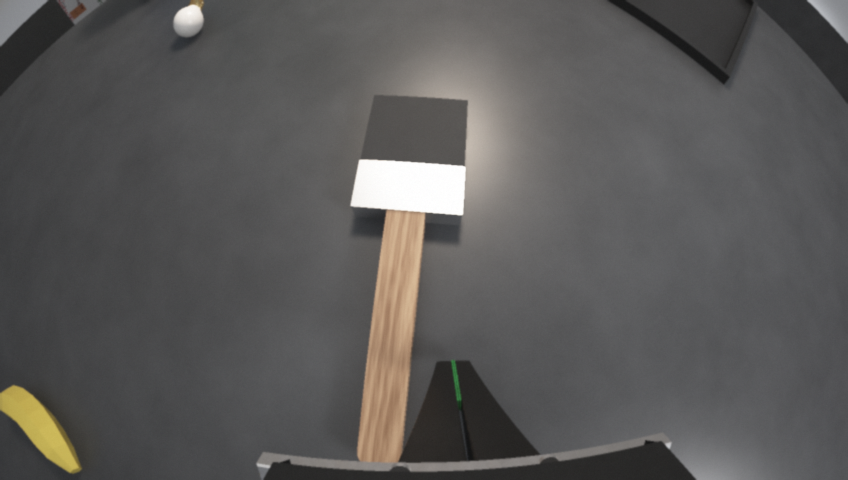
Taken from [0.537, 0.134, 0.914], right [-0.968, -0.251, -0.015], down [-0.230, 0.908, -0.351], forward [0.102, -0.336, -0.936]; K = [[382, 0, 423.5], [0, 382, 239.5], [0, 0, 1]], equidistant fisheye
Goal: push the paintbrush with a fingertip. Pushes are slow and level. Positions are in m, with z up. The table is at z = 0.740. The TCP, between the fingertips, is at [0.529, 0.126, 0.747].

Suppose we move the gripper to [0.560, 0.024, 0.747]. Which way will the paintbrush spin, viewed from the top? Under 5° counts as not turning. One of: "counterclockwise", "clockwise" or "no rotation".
counterclockwise

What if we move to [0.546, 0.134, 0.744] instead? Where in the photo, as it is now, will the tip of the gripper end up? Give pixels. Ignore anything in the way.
[410, 371]
